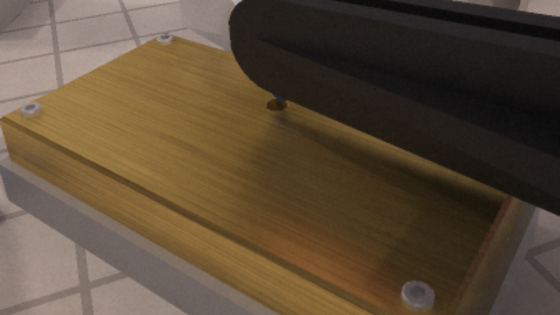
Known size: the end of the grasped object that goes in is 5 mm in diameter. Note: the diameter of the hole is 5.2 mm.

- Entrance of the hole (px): (276,104)
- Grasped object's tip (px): (284,98)
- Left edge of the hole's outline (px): (266,105)
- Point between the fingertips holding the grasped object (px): (250,24)
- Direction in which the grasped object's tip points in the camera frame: [0.23, 0.92, 0.31]
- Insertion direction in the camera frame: [0.04, 0.89, 0.45]
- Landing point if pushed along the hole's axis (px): (284,107)
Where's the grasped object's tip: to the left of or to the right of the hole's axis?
Right
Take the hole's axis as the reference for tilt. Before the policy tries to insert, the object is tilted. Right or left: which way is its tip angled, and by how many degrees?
Right, 11 degrees
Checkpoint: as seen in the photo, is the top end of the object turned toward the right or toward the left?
left
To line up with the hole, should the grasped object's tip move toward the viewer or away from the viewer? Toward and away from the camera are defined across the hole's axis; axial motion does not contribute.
Away
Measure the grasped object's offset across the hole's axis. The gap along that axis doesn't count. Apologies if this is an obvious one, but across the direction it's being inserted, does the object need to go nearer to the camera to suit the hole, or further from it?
further
